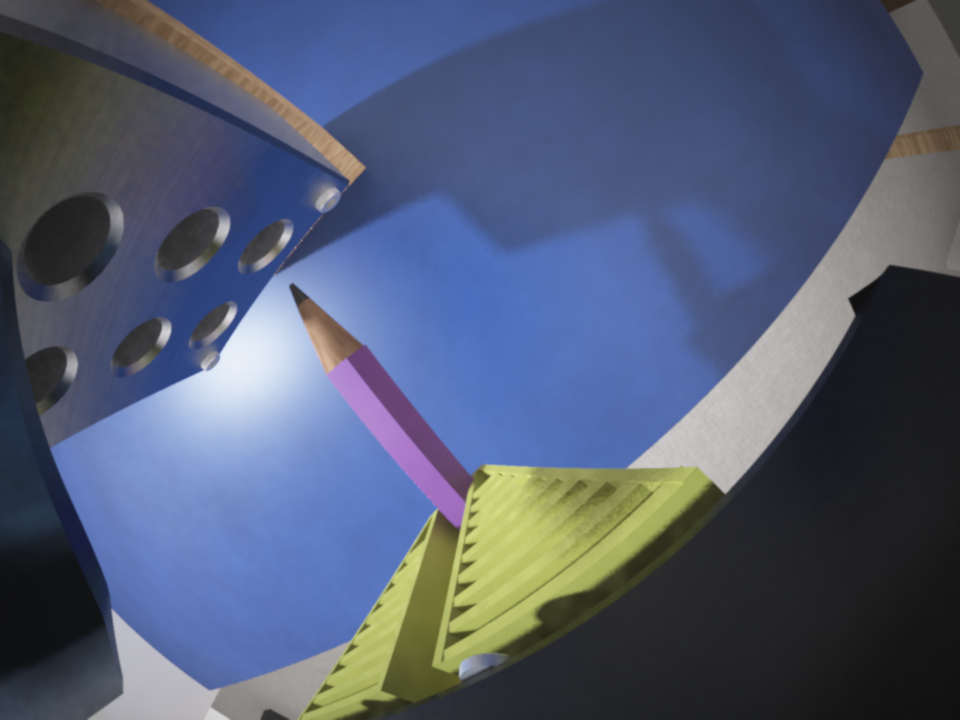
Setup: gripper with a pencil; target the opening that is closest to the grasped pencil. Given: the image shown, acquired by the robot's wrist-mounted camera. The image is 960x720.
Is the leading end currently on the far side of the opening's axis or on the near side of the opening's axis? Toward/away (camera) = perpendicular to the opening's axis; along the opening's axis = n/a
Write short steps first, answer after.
Leading end at x=291, y=284, opening at x=266, y=247
Gap along the axis ≈ 9.1 mm
Pushed straight in, it lands at x=262, y=253
Its miss has a component of 2.1 px to the far side
Scale that way ≈ 2.03 px/mm
Offset = 2.1 / 2.03 = 1.0 mm
Final answer: Far side
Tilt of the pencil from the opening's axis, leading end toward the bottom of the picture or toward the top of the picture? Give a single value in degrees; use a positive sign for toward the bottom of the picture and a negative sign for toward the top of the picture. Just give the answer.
-8
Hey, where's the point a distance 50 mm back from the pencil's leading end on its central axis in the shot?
x=447, y=485
